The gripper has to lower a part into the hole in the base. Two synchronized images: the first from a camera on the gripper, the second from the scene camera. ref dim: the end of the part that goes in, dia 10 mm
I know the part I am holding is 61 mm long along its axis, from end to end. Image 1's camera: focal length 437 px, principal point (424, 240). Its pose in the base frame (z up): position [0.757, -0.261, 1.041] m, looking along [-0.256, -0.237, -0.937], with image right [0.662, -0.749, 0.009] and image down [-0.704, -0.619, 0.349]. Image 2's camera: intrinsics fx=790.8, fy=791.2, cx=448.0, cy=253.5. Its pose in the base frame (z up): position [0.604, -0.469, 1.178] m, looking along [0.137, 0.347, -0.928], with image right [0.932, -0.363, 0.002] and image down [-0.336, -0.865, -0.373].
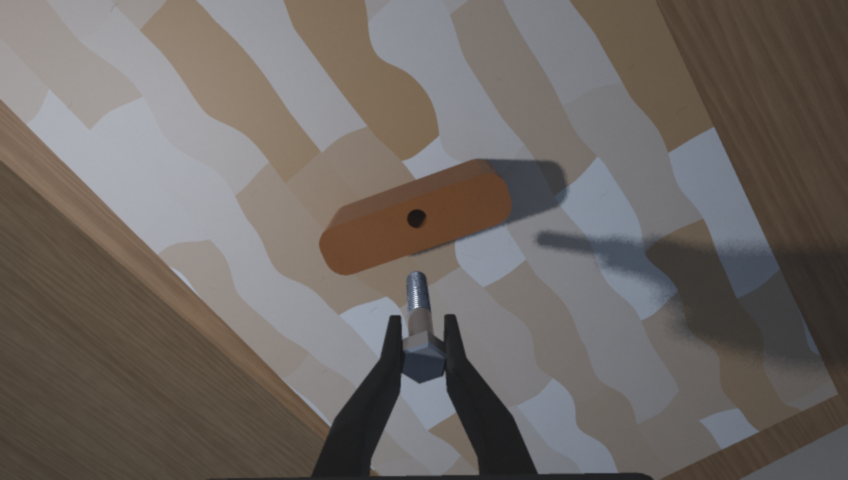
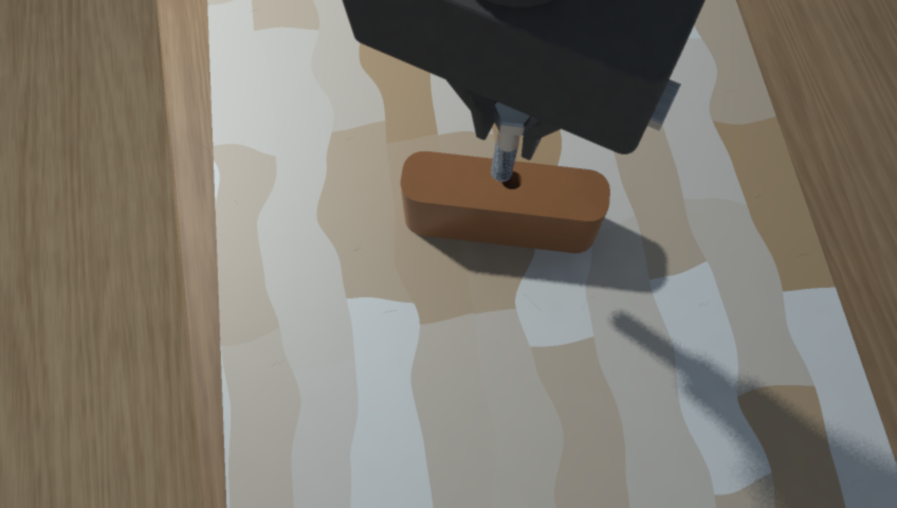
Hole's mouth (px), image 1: (417, 218)
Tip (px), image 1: (416, 279)
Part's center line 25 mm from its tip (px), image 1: (418, 308)
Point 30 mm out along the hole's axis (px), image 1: (416, 238)
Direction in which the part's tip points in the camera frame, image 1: [-0.06, -0.39, 0.92]
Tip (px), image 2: (501, 172)
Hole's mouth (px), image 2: (511, 180)
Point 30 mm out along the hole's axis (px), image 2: (516, 151)
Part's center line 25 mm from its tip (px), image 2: (506, 148)
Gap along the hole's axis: 38.5 mm
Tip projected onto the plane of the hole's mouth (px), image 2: (496, 208)
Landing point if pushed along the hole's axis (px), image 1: (417, 249)
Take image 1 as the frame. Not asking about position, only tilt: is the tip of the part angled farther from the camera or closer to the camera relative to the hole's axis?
Closer
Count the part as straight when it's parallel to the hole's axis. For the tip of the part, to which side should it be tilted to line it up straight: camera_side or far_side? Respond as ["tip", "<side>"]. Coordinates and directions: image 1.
["tip", "far_side"]
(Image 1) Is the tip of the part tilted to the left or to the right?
The tip is tilted to the left.
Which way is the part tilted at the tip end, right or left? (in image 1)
Left
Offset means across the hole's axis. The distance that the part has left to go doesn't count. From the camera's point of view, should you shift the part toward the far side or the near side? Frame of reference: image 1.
The near side
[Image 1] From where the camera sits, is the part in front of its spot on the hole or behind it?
behind
